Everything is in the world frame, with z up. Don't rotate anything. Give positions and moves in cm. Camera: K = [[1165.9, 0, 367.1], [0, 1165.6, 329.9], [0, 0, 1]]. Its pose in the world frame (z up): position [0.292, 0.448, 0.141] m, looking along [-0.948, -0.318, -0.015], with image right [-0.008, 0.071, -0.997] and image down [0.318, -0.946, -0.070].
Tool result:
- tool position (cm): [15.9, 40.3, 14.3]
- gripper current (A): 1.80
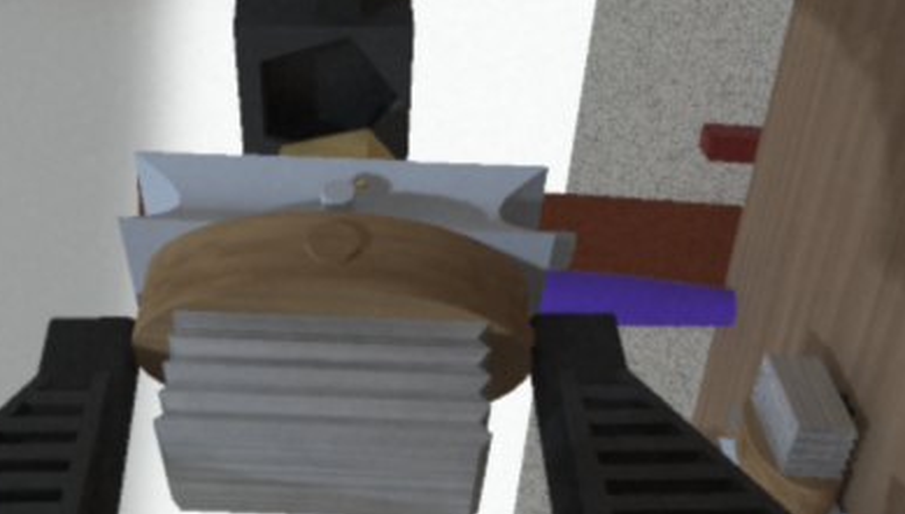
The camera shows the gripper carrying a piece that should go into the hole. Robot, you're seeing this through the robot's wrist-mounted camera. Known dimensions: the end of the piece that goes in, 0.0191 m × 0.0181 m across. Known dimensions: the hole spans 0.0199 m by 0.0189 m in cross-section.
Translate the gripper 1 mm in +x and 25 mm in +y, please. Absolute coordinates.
[16.0, 42.8, 14.3]

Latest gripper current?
1.80 A

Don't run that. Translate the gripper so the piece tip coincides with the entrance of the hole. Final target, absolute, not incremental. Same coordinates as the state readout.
[14.3, 41.1, 14.7]
